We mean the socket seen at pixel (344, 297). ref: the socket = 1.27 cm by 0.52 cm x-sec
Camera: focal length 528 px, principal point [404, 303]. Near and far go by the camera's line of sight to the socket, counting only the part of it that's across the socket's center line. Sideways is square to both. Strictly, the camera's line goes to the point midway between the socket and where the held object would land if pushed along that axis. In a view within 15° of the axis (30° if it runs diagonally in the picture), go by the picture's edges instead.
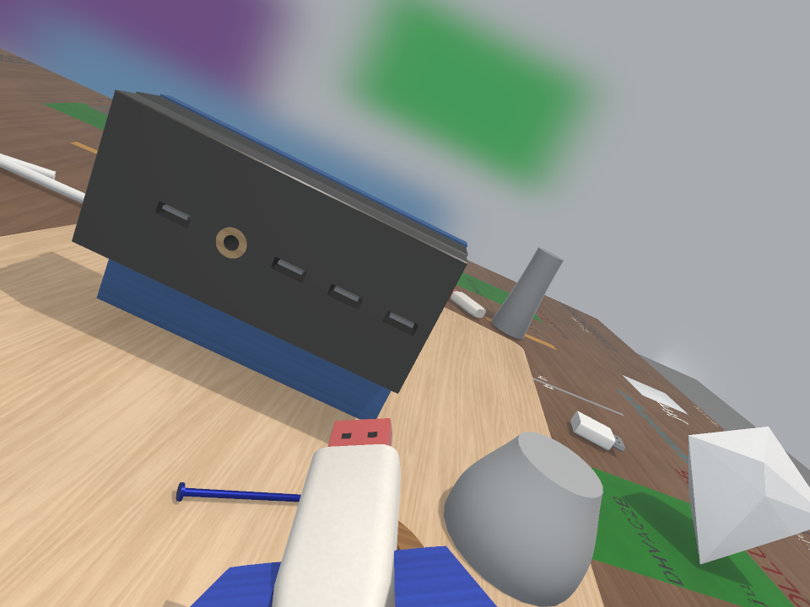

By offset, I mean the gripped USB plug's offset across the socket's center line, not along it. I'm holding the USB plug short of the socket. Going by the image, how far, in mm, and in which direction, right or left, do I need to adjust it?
18.9 mm, left
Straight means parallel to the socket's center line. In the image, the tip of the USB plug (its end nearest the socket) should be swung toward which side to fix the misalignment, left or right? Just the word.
right
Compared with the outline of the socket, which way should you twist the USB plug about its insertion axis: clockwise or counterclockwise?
Twist it clockwise.
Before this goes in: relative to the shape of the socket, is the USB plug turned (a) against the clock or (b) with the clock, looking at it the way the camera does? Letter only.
a
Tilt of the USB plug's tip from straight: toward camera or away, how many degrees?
Toward, 5°
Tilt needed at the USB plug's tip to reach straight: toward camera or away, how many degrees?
Away, 5°
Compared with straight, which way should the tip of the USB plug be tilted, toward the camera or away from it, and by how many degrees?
Away from the camera, 5°
